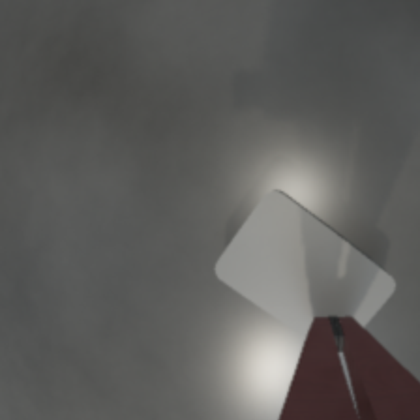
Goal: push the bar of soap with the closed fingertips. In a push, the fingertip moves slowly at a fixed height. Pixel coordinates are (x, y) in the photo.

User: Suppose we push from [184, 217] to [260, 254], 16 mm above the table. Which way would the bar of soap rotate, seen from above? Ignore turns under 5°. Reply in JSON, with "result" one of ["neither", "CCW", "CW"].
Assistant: {"result": "neither"}
